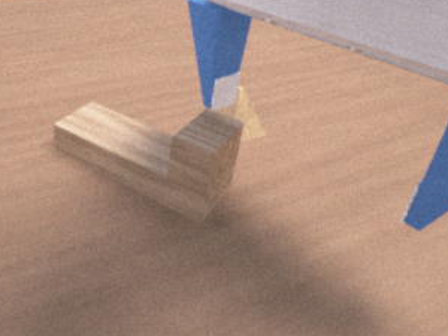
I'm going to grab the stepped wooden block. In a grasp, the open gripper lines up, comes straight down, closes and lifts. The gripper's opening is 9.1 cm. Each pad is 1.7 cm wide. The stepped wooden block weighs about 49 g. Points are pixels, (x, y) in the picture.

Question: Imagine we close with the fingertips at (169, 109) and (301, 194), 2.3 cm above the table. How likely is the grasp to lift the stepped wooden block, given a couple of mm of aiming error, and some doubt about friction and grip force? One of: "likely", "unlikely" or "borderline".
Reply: borderline
